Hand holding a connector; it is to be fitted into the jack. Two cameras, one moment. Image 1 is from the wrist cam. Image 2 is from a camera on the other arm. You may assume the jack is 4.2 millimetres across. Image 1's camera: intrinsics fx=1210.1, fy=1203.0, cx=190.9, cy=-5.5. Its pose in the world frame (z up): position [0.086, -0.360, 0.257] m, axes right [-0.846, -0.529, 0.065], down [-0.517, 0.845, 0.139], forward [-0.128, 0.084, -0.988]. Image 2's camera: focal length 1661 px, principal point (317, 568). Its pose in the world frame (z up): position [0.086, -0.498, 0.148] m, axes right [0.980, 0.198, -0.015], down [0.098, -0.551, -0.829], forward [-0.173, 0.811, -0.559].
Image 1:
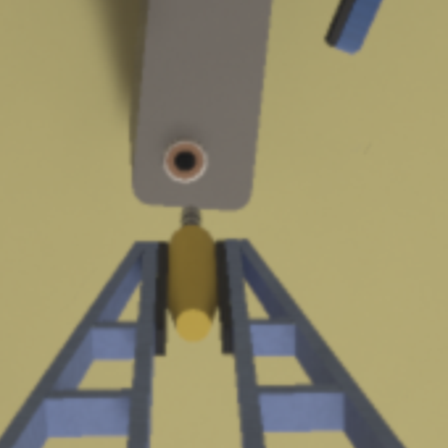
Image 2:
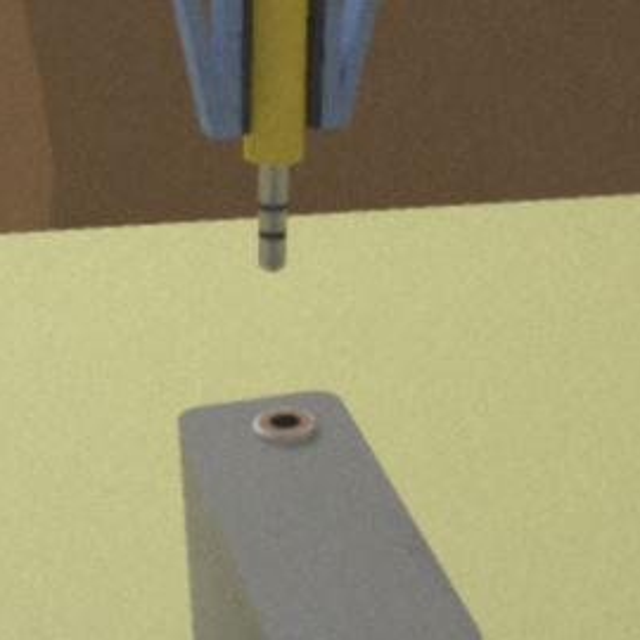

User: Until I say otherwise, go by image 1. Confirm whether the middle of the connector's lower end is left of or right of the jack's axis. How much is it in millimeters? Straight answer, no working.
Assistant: 0.9 mm left
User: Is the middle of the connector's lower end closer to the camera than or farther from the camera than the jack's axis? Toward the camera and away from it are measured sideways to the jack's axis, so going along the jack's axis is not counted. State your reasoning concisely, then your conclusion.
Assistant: Image 1: tip at (190, 214), jack at (185, 161)
Image 2: tip at (272, 268), jack at (284, 421)
Let g be the gap along the axis, d the offset away from image 1's camera, and s the offset to the right in image 1
s ≈ -0.9 mm
In image 1 it looks 8.9 mm out along the axis: 0.28 g + 0.96 d + 0.01 s = 8.9
In image 2 it looks 18.8 mm out along the axis: 0.88 g + 0.42 d - 0.24 s = 18.8
Solving: g = 19.4 mm, d = 3.6 mm
So: farther
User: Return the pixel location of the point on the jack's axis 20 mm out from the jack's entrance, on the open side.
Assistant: (192, 194)
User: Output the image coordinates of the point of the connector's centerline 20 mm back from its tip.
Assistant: (191, 261)
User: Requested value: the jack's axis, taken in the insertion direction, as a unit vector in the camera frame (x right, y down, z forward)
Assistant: [-0.06, -0.14, 0.99]
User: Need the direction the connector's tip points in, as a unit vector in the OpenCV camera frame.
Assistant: [-0.01, -0.17, 0.98]
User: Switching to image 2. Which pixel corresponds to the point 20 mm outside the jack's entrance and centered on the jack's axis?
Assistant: (280, 276)
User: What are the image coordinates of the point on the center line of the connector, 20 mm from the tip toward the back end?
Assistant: (274, 106)
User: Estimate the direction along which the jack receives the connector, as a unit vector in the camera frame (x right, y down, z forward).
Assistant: [0.02, 0.83, 0.56]
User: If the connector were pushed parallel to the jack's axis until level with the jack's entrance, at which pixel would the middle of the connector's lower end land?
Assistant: (276, 408)
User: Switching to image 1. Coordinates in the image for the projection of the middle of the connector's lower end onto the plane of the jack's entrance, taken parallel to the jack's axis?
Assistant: (184, 180)
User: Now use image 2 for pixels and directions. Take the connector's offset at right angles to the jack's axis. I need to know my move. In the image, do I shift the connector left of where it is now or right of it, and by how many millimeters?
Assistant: Right of it, 1.0 mm
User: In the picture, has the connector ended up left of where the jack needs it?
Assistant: Yes
